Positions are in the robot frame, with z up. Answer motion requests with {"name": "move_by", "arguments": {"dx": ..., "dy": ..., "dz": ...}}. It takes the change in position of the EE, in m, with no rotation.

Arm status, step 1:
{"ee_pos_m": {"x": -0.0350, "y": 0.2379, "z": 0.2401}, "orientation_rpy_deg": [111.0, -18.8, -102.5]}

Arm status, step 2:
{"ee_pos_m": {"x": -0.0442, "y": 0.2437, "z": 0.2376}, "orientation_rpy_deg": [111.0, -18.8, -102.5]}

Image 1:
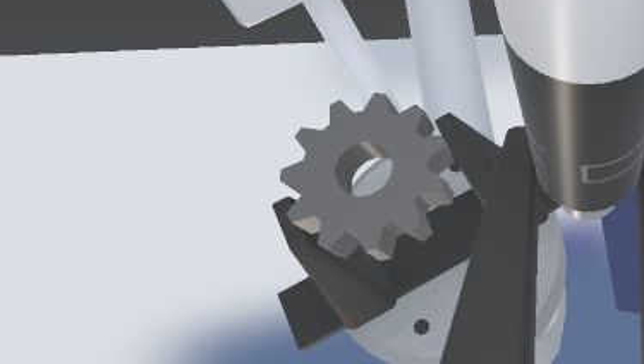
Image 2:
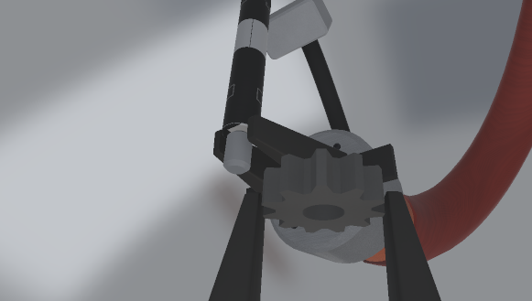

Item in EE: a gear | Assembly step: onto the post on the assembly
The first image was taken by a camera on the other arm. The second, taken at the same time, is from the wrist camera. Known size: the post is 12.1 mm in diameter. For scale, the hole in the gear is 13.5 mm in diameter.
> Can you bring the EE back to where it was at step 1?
{"name": "move_by", "arguments": {"dx": 0.0092, "dy": -0.0058, "dz": 0.0025}}
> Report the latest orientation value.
[111.0, -18.8, -102.5]
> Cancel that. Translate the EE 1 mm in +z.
{"name": "move_by", "arguments": {"dx": 0.0000, "dy": 0.0000, "dz": 0.0010}}
